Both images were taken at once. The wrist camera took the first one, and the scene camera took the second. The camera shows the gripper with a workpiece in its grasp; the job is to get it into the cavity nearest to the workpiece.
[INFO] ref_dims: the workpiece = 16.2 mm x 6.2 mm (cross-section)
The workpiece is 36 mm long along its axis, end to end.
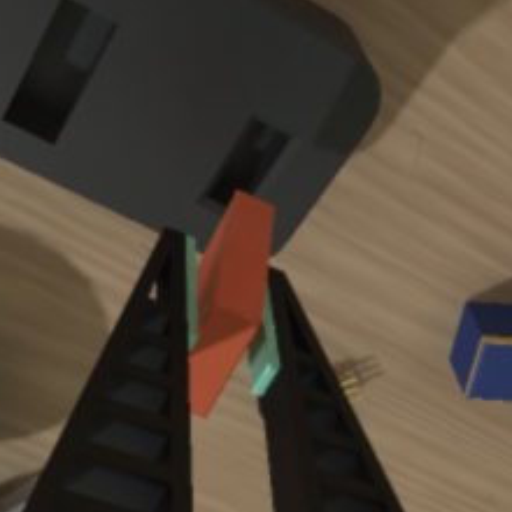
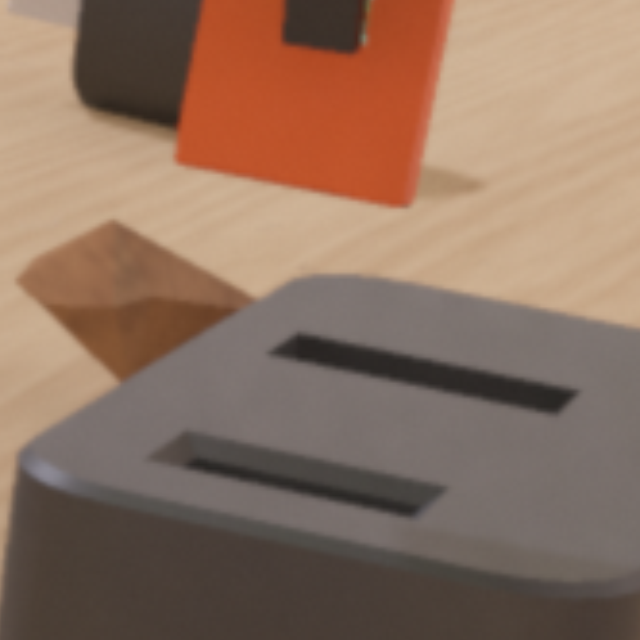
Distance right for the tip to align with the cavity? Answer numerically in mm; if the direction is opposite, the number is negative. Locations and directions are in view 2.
3

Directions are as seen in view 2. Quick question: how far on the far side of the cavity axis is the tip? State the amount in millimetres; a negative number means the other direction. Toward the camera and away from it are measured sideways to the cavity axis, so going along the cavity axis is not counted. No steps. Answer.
3

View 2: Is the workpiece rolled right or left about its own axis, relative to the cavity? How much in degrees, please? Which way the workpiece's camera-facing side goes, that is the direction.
right, 6°

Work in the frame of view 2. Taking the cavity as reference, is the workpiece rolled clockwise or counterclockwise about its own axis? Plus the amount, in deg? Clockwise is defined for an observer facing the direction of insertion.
counterclockwise, 6°

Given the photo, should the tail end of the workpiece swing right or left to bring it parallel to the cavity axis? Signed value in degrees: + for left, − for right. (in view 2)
3

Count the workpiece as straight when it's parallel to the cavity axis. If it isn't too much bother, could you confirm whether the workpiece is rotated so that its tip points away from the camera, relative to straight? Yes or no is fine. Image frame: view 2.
No

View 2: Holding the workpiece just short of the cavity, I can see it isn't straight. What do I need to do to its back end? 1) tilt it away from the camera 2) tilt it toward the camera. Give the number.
2

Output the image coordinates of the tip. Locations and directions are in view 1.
[233, 240]

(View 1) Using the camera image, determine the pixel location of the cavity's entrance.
[248, 171]

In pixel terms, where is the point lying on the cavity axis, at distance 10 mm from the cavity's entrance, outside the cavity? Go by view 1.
[253, 198]

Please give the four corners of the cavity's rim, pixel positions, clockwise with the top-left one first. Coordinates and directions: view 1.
[257, 122], [292, 141], [240, 218], [206, 201]

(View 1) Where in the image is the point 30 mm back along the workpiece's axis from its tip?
[214, 339]

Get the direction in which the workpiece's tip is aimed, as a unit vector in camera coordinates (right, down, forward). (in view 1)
[0.15, -0.45, 0.88]

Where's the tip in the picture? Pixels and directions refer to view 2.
[293, 186]

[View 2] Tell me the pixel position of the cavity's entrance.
[298, 473]

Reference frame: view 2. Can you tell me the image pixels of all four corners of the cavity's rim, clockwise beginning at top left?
[168, 459], [198, 438], [427, 487], [402, 510]

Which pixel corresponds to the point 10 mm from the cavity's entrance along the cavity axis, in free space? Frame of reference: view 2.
[318, 335]

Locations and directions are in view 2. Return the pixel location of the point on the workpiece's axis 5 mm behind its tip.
[307, 115]

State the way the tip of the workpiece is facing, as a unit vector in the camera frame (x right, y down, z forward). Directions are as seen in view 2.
[-0.19, 0.98, 0.10]

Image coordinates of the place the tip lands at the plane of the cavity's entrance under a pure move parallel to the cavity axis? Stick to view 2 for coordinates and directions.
[254, 455]

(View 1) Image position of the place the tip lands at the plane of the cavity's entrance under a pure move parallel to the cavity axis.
[226, 184]

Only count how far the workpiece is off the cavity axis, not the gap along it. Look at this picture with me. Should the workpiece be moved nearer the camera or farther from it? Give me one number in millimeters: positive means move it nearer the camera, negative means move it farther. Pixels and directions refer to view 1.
+2 mm

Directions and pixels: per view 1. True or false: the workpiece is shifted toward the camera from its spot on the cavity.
False

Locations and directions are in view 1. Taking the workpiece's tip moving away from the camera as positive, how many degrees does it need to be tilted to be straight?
-6°

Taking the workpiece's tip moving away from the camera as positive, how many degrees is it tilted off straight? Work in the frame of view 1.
6°
